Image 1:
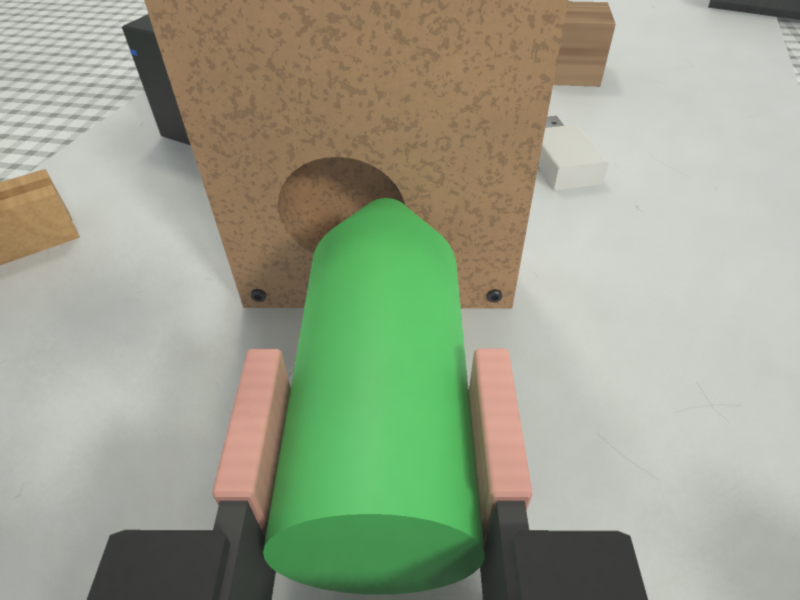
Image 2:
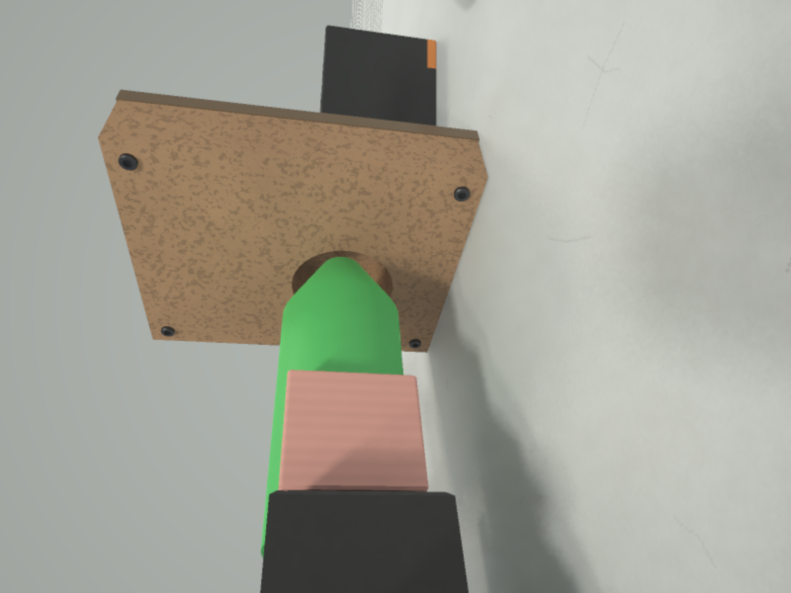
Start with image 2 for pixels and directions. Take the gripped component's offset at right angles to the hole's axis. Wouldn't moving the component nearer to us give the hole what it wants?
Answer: No
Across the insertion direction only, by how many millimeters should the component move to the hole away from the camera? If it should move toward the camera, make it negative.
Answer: +10.6 mm
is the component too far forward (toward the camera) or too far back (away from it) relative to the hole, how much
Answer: too far forward, 10.6 mm
